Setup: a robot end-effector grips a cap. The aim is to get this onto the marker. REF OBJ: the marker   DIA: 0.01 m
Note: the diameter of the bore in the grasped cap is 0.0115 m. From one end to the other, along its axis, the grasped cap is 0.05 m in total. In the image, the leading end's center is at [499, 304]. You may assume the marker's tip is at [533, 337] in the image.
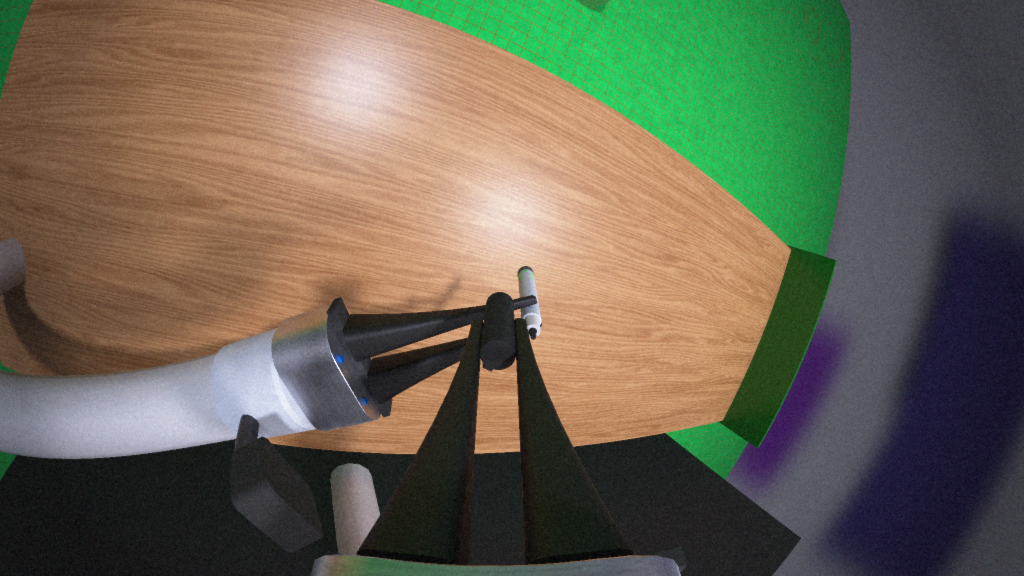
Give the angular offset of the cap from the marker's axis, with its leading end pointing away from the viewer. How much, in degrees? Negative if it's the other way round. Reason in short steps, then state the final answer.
If it were straight, the cap would be seen about 29° from end-on
It's seen about 25° from end-on
Its rear end leans 29 - 25 = 4° toward the viewer, so its leading end points away from the viewer
So: 4
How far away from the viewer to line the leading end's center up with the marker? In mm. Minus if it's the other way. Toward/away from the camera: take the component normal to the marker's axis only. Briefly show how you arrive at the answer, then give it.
Leading end at [499, 304], marker at [533, 337]
Gap along the axis ≈ 1.3 mm
Pushed straight on, it lands at [499, 303]
Its miss has a component of 36.2 px toward the viewer
Scale that way ≈ 1.56 px/mm
Offset = 36.2 / 1.56 = 23.2 mm
So: 23.2
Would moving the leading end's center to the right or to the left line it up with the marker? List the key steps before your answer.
Leading end at [499, 304], marker at [533, 337]
Gap along the axis ≈ 1.3 mm
Pushed straight on, it lands at [499, 303]
Its miss has a component of 31.5 px to the left
Scale that way ≈ 1.83 px/mm
Offset = 31.5 / 1.83 = 17.2 mm
So: Right
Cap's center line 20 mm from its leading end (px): [499, 321]
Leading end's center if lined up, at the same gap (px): [533, 338]
